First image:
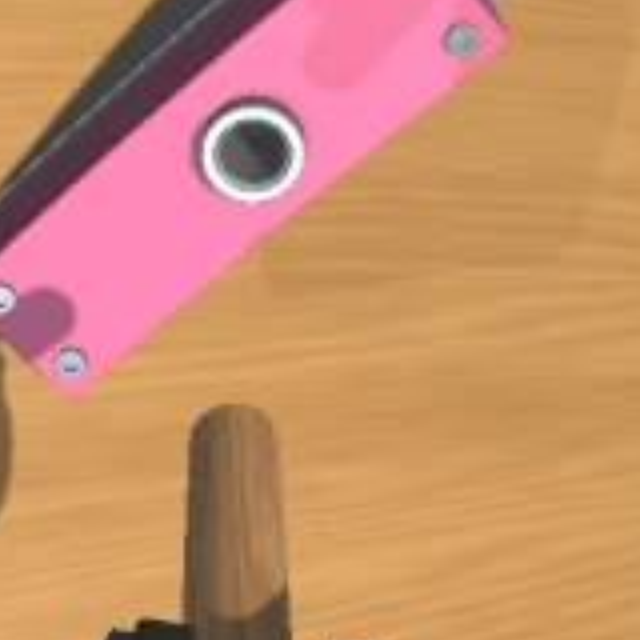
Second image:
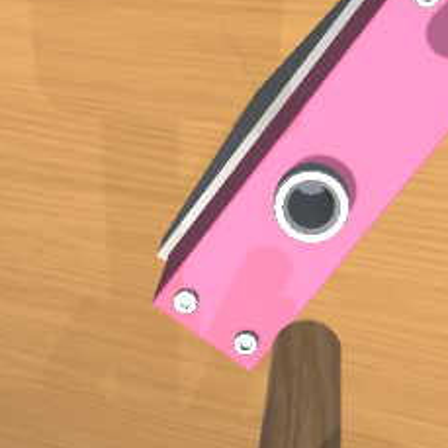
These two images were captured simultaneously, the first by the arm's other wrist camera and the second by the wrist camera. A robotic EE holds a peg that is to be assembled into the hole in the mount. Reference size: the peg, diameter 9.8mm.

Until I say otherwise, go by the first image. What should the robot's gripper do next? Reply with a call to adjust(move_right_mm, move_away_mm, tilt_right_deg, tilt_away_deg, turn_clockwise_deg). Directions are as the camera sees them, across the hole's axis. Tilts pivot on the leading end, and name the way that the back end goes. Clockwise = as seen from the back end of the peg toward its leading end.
adjust(0.3, -4.7, -2, 2, 0)
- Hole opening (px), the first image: (252, 155)
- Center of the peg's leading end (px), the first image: (234, 444)
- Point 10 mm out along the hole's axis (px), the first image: (251, 177)
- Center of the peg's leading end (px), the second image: (306, 351)
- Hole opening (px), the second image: (311, 207)
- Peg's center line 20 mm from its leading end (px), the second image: (301, 422)
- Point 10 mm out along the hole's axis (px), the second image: (311, 222)
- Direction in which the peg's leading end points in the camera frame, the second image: [0.03, -0.39, 0.92]
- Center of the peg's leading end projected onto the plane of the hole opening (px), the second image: (310, 185)
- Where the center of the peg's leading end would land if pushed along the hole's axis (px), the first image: (249, 184)
